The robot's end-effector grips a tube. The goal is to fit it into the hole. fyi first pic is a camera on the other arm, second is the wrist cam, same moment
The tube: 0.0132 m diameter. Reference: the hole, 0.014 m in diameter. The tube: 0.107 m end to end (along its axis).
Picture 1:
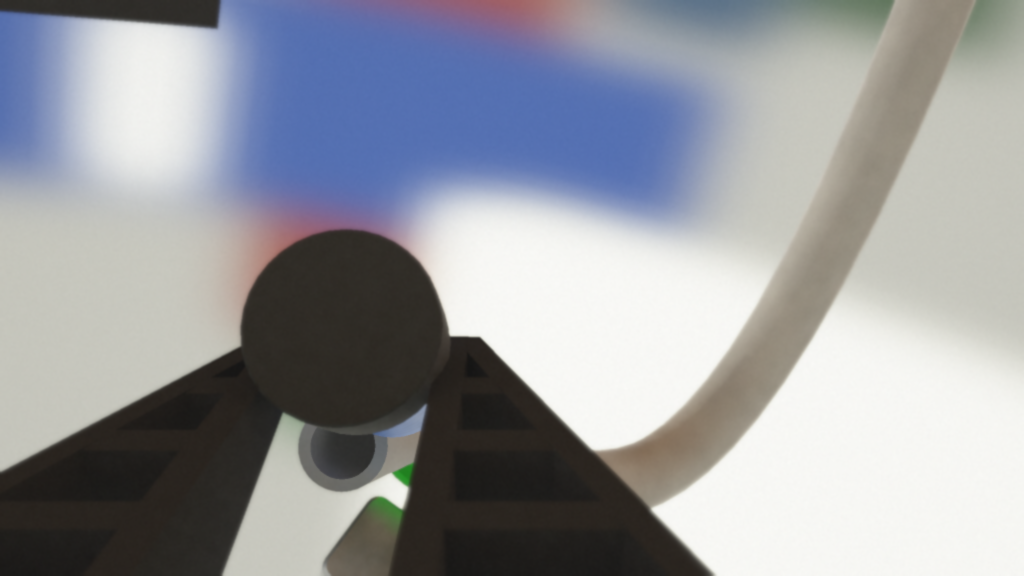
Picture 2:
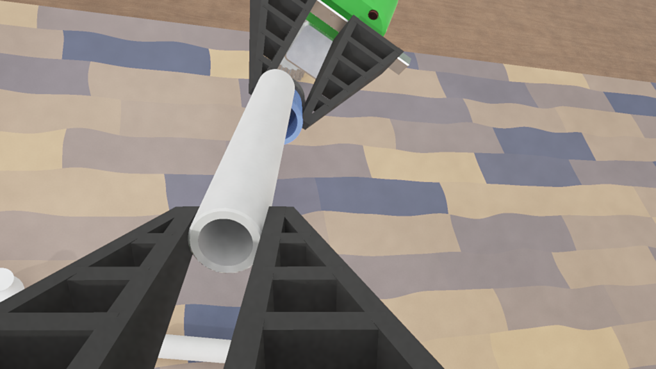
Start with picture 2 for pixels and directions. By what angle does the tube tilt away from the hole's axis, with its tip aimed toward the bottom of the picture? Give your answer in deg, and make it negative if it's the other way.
-3.9
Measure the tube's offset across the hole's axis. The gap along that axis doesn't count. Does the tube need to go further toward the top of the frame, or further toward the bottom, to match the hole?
Further toward the bottom
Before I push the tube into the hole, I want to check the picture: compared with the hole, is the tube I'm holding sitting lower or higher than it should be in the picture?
higher
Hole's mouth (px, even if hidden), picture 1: (394, 377)
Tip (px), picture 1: (342, 446)
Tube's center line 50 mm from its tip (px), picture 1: (390, 437)
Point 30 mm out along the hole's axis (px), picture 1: (416, 398)
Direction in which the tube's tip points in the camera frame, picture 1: [0.00, -0.14, -0.99]
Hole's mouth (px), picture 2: (278, 121)
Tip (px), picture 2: (276, 87)
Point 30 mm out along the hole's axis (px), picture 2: (275, 145)
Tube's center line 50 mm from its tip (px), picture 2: (260, 134)
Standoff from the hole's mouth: 1 mm
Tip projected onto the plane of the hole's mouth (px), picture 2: (276, 87)
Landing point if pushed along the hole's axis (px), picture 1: (341, 446)
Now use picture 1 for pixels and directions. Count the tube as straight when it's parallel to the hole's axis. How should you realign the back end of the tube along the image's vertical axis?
Tilt it down
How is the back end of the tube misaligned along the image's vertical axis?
Tilted up
